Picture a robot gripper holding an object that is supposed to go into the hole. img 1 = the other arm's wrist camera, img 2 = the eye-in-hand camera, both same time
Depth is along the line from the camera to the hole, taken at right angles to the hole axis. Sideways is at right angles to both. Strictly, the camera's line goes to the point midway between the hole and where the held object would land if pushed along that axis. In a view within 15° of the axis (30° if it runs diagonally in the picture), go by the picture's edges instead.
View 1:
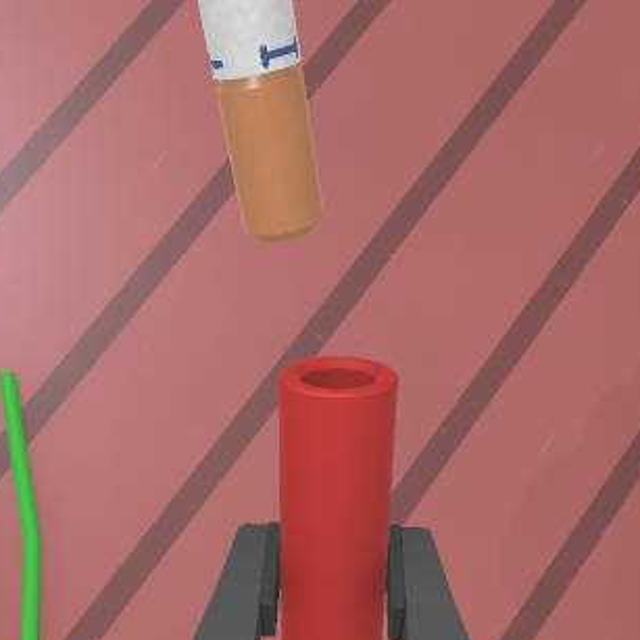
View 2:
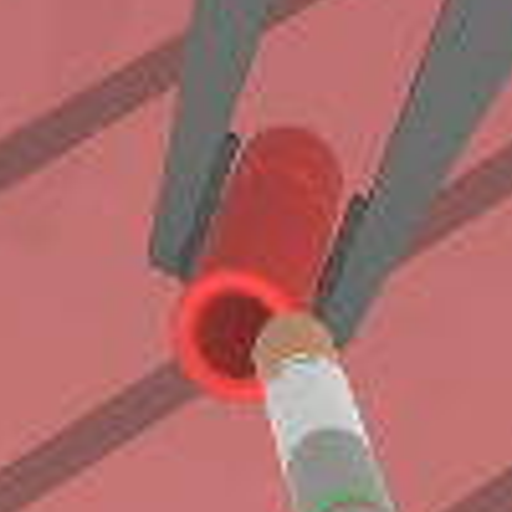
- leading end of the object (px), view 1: (285, 232)
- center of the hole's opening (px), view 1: (338, 373)
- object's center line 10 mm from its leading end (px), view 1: (267, 126)
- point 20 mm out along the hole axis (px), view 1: (342, 192)
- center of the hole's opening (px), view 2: (235, 338)
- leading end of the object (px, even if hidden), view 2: (292, 351)
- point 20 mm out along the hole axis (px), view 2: (214, 400)
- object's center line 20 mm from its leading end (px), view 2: (313, 415)
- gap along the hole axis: 17.2 mm
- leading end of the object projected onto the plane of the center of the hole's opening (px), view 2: (307, 300)
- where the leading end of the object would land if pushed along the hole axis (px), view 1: (286, 393)

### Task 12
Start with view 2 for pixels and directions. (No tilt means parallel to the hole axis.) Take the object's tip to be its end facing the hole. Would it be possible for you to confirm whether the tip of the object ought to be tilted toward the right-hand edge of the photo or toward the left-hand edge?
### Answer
It ought to be tilted toward the right-hand edge.

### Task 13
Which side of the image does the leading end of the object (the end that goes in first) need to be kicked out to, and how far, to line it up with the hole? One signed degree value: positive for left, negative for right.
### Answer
-10°

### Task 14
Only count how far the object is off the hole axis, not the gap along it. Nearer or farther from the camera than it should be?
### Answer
nearer

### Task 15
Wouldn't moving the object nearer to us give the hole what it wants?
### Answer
No

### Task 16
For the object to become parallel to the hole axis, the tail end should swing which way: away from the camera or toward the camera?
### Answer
away

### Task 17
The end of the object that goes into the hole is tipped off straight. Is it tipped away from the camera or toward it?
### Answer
away
